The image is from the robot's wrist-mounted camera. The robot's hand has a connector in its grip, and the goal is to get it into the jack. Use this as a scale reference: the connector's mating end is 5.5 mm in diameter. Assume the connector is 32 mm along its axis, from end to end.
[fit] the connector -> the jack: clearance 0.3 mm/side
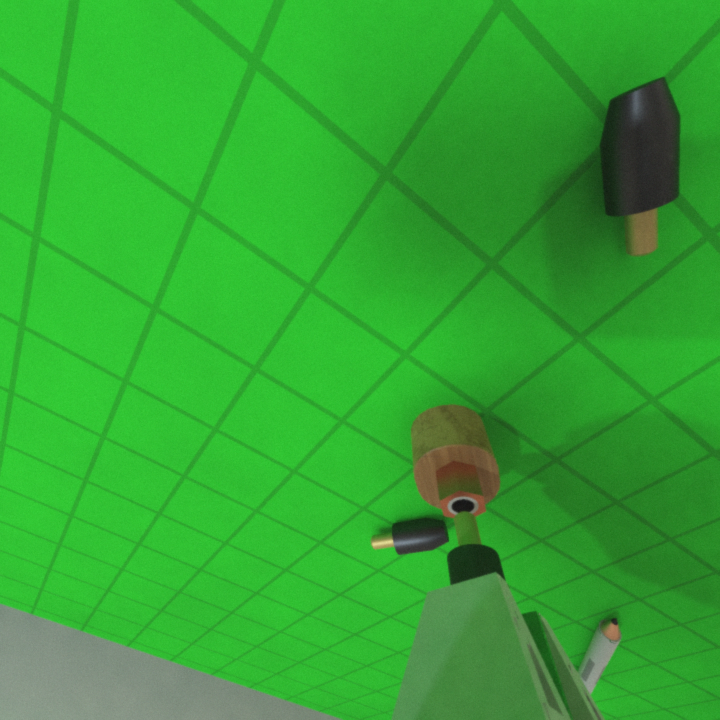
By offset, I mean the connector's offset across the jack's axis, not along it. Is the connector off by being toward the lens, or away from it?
Toward the lens, 0.8 mm.

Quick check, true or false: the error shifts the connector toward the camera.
True

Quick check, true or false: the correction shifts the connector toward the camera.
False
